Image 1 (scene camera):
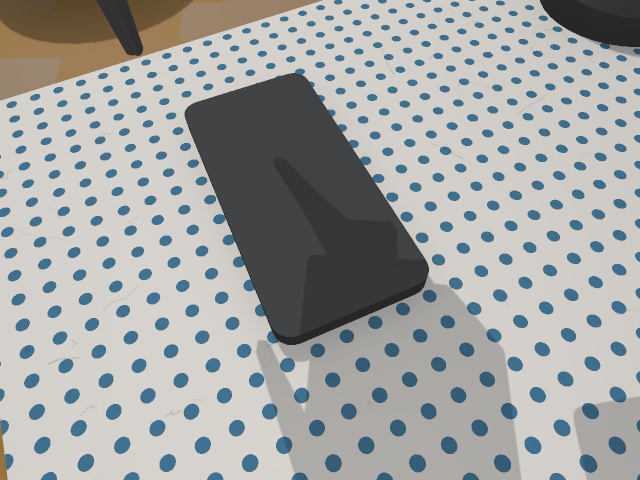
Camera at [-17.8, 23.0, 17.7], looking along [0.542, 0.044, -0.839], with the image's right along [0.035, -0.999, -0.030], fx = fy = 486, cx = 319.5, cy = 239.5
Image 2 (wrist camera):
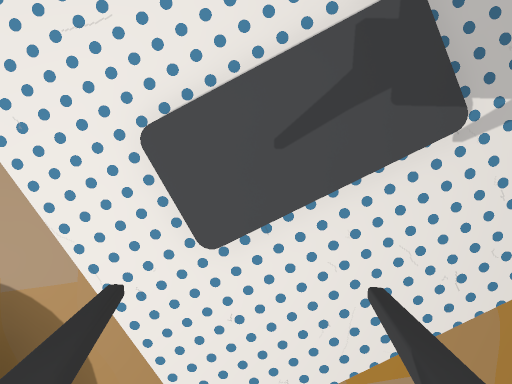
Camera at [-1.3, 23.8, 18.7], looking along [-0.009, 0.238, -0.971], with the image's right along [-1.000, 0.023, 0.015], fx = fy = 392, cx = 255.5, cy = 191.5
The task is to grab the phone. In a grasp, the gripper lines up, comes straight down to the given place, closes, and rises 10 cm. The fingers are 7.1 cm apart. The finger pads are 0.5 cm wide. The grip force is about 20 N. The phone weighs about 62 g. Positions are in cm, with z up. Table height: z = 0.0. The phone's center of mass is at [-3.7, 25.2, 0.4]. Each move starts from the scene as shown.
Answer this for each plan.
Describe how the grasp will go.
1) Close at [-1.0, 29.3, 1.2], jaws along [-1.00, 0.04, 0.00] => The fingers miss it, and close on air.
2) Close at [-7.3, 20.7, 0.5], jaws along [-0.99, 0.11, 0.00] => It slips out as the fingers close.
